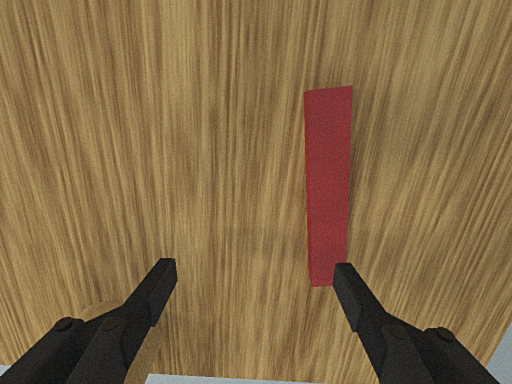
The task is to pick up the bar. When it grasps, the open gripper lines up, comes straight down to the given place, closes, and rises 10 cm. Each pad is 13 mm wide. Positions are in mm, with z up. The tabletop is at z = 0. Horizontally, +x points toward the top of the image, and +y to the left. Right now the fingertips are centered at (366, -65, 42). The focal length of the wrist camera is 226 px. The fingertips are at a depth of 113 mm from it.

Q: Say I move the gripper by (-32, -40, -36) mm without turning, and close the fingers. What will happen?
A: It's held firmly, and lifts cleanly.
